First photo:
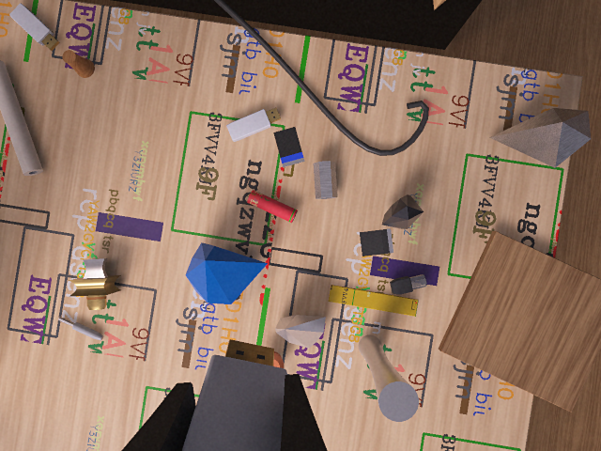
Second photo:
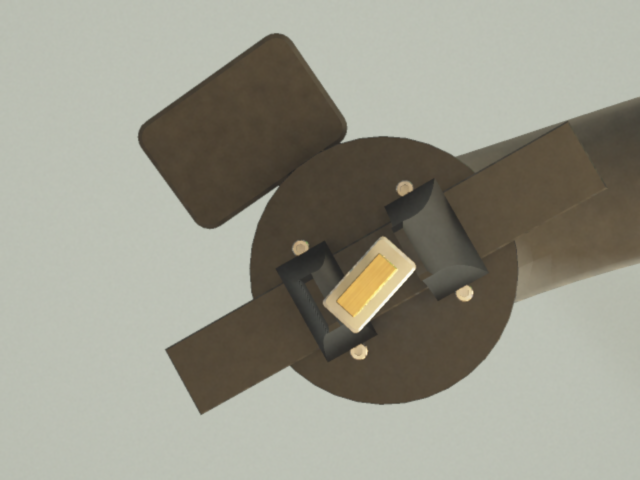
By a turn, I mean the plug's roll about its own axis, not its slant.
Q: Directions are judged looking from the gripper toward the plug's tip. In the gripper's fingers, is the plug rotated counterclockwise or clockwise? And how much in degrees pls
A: 19° clockwise

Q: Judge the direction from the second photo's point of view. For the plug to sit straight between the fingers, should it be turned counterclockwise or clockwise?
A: Clockwise

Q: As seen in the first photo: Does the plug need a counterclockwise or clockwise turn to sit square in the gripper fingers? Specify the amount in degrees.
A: 19° counterclockwise

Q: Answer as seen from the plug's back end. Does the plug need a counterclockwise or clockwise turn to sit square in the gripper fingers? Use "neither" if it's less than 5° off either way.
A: Counterclockwise
